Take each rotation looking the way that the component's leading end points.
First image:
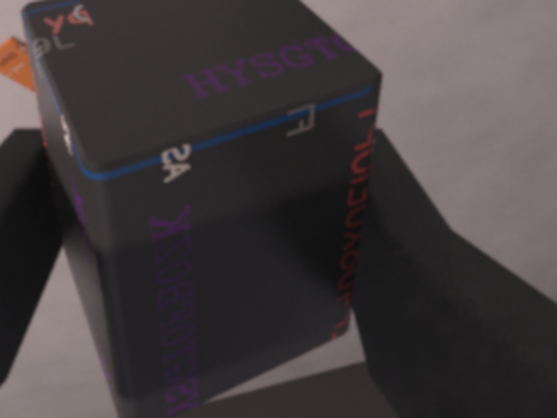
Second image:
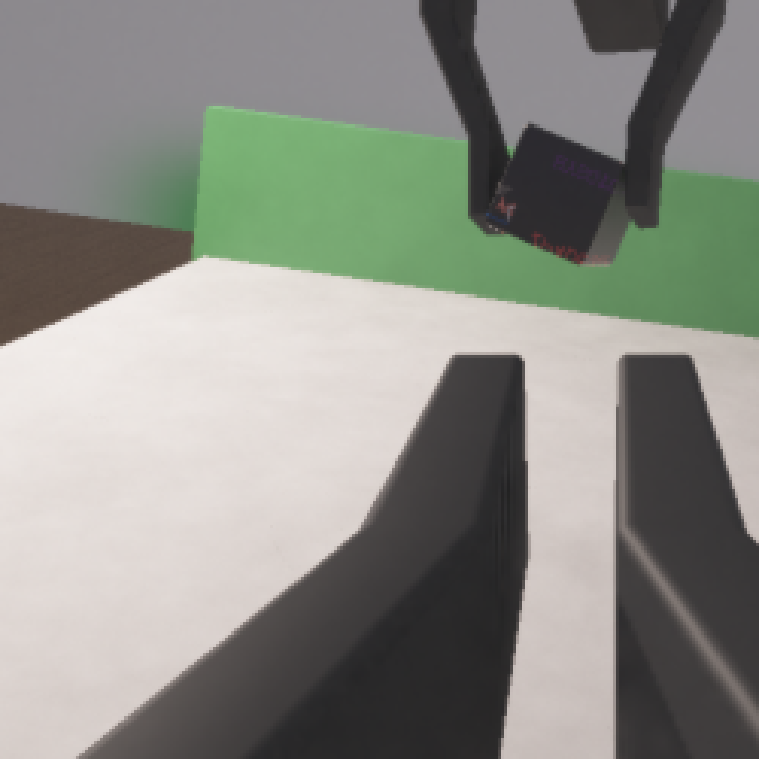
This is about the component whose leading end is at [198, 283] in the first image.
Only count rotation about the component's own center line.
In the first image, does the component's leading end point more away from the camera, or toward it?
Away

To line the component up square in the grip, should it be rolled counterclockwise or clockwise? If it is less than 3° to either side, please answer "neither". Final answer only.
Clockwise
